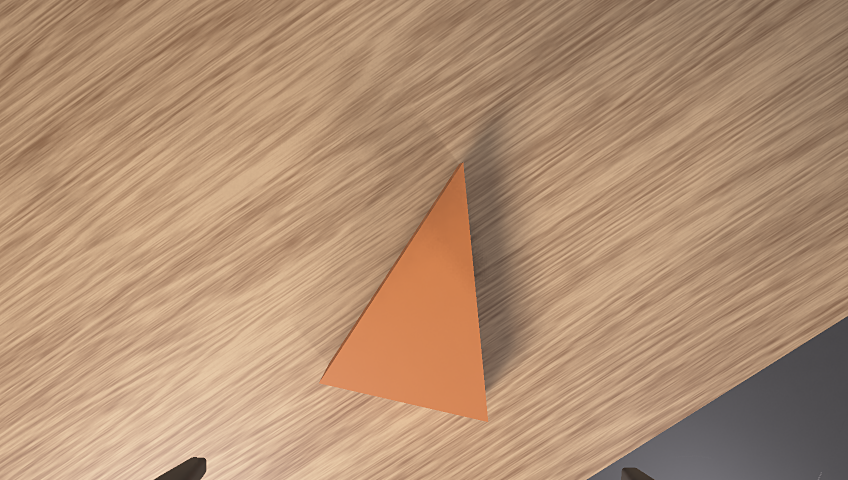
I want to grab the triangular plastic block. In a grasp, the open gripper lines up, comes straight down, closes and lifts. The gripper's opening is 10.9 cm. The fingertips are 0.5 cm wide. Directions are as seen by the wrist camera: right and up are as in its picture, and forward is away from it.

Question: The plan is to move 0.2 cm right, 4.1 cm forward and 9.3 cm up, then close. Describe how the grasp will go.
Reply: The fingers miss it, and close on air.
